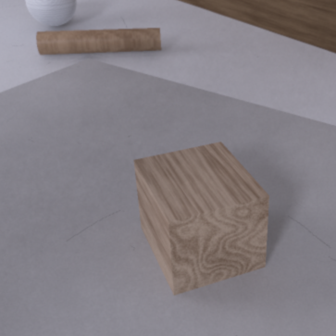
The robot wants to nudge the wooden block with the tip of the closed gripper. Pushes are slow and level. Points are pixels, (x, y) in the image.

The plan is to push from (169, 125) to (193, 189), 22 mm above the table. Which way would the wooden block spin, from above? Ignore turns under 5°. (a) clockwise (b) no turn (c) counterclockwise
b

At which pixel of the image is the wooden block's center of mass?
(199, 213)
